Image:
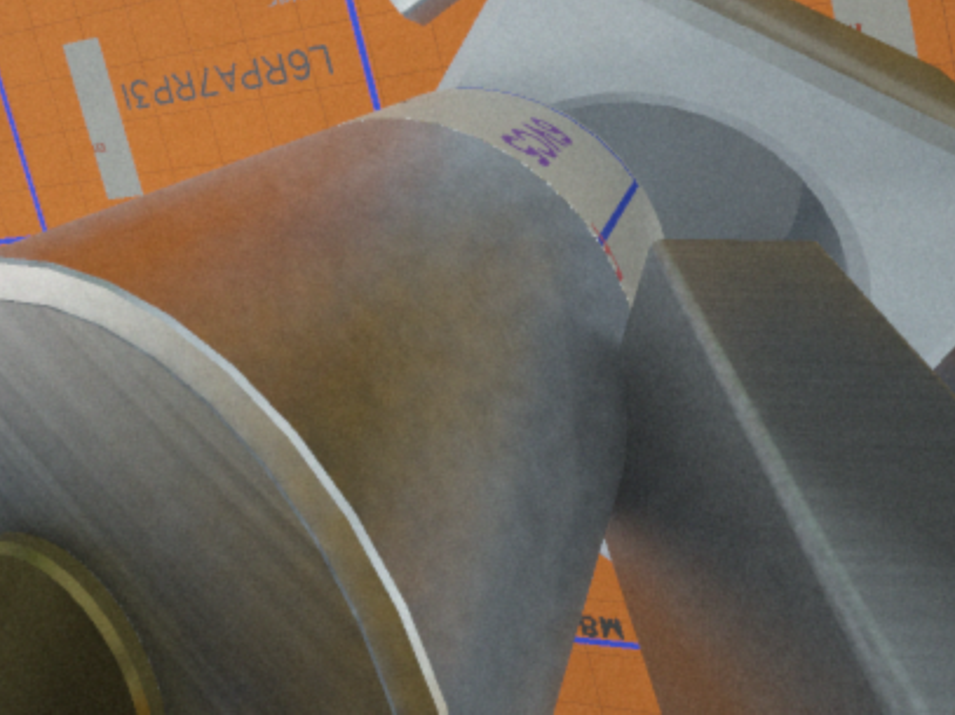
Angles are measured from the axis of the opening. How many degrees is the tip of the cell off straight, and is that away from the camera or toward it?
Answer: 6°, away from the camera
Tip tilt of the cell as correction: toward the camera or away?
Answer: As correction, the tip should be tilted 6° toward the camera.
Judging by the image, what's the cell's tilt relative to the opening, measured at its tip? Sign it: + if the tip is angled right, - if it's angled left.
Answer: 7°
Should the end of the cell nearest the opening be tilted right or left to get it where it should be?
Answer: left
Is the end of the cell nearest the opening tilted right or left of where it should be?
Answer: right
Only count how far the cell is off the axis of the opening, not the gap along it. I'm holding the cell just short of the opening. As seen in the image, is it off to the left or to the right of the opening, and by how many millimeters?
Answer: To the left, 13.6 mm
